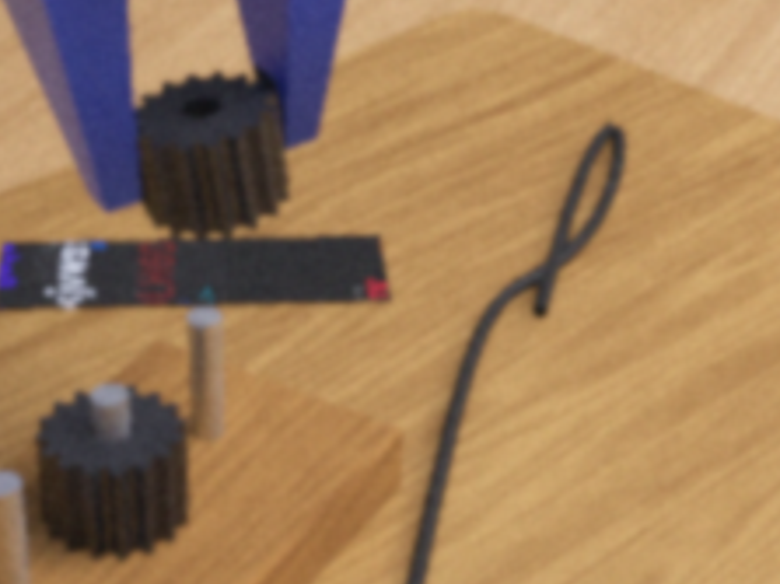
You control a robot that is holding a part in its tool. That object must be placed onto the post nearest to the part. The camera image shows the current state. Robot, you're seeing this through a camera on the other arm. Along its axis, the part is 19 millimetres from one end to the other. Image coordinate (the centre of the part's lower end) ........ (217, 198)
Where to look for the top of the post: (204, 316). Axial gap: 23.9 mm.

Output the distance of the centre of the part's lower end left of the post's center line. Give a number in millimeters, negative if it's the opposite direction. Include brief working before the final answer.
Lower end at (217, 198), post at (204, 316)
Gap along the axis ≈ 23.9 mm
Pushed straight on, it lands at (220, 309)
Its miss has a component of 16.4 px right
Scale that way ≈ 5.31 px/mm
Offset = 16.4 / 5.31 = 3.1 mm
=> -3.1
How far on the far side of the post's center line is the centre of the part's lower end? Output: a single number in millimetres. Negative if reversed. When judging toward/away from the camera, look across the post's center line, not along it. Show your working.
Lower end at (217, 198), post at (204, 316)
Gap along the axis ≈ 23.9 mm
Pushed straight on, it lands at (220, 309)
Its miss has a component of 7.1 px away from the camera
Scale that way ≈ 2.9 px/mm
Offset = 7.1 / 2.9 = 2.4 mm
=> 2.4
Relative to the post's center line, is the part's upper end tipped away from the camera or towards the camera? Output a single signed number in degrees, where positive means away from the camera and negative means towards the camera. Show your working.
If it were straight, the part would be seen about 61° from end-on
It's seen about 57° from end-on
Its upper end leans 61 - 57 = 4° towards the camera, so its lower end points away from the camera
=> -4
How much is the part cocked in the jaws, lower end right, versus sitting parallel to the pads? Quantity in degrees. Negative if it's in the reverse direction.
2
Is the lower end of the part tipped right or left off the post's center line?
Right
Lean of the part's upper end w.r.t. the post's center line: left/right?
Left
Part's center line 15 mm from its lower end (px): (204, 129)
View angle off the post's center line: 57 deg
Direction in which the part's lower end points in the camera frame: [0.16, 0.84, 0.52]
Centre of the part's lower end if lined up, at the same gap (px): (200, 205)
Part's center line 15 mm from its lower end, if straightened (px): (215, 125)
